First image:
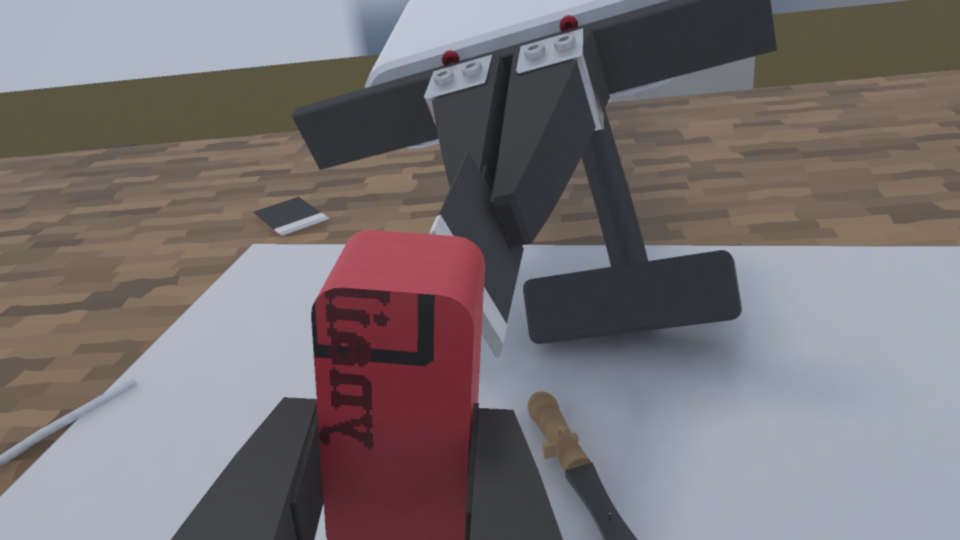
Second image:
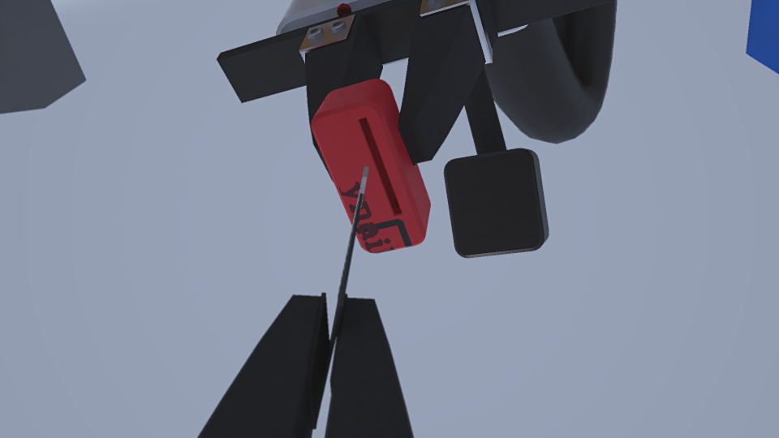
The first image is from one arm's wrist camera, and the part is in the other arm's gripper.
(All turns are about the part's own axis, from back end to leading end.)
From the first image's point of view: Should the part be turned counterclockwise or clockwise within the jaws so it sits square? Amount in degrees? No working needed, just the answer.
clockwise, 11°
